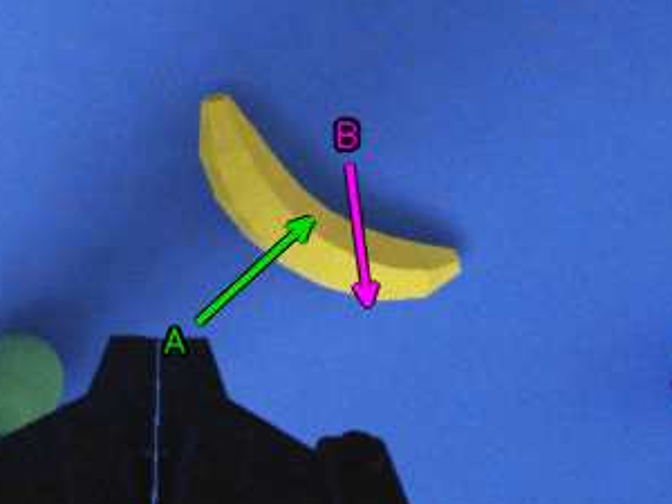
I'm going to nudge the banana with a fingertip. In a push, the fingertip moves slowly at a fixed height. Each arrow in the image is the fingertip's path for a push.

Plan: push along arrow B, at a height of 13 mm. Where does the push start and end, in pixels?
From [349, 166] to [368, 303]

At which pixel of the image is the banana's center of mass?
[313, 225]

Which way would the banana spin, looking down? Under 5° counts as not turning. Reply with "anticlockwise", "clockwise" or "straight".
clockwise
